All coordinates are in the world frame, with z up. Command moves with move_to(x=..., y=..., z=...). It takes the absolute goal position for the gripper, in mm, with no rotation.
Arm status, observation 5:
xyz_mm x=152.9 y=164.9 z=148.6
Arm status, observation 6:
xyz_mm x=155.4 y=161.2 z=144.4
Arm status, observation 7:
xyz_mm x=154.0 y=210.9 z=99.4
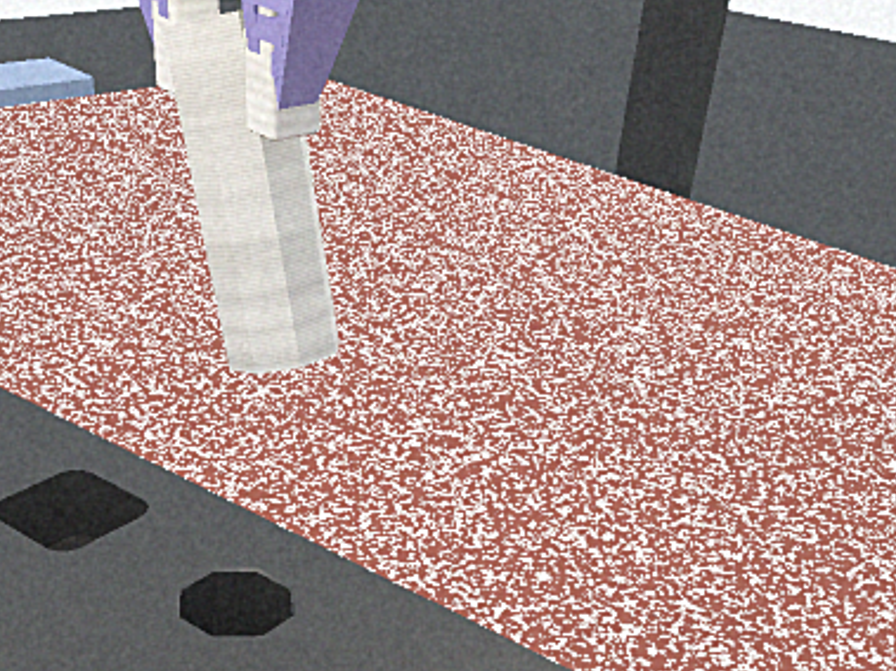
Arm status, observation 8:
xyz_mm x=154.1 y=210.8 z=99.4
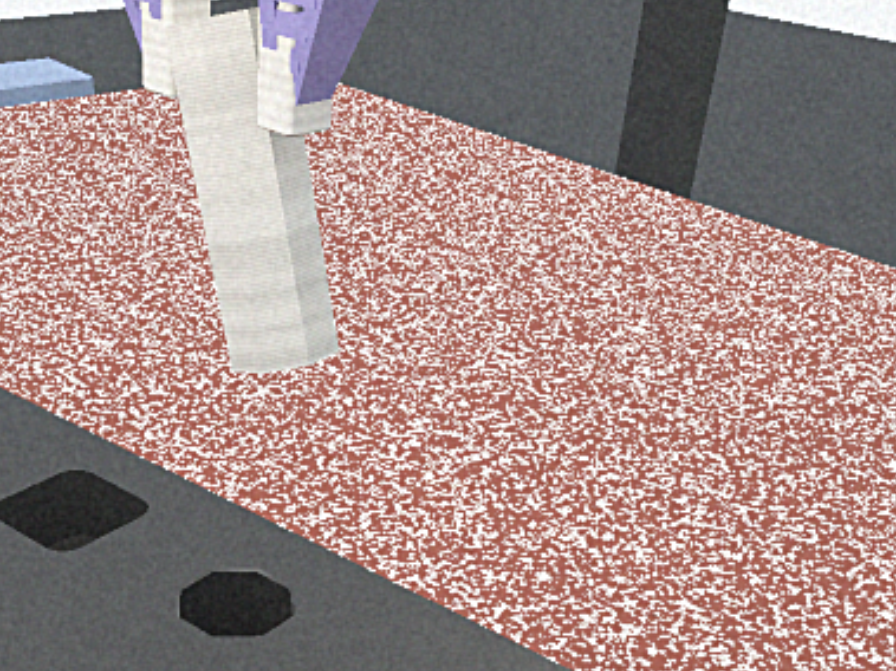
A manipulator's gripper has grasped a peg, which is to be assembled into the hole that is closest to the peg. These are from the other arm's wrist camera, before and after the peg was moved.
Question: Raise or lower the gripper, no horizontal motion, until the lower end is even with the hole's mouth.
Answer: move_to(x=154.1, y=210.8, z=55.5)
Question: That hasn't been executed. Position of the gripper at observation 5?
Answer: x=152.9 y=164.9 z=148.6
